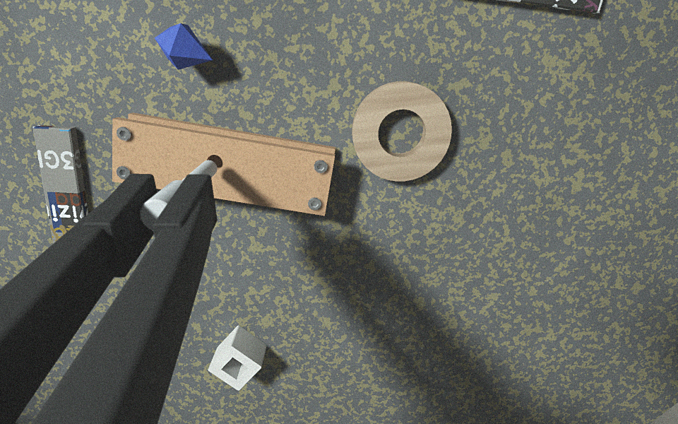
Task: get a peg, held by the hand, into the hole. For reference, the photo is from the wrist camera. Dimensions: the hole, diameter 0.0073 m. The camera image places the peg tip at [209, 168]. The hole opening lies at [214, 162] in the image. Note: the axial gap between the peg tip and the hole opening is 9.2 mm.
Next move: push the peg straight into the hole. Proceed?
Yes. It's lined up and straight, so push it straight in.
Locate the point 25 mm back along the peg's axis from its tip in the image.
[191, 184]
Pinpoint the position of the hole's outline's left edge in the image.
[206, 162]
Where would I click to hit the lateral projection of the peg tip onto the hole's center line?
[209, 167]
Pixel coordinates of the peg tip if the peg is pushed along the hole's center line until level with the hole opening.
[214, 163]
